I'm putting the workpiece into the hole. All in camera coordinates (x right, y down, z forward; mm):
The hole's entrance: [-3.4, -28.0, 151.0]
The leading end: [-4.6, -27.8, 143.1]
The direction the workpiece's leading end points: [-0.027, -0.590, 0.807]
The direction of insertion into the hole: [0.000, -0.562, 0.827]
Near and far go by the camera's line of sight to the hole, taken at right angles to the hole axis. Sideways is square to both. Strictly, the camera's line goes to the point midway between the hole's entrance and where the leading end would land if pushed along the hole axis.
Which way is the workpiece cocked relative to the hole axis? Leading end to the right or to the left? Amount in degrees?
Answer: left, 2°
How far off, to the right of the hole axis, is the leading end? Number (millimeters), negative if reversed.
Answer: -1.5
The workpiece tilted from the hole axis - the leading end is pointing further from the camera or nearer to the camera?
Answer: nearer
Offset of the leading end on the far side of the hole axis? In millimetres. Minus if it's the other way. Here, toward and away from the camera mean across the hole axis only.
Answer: -4.1
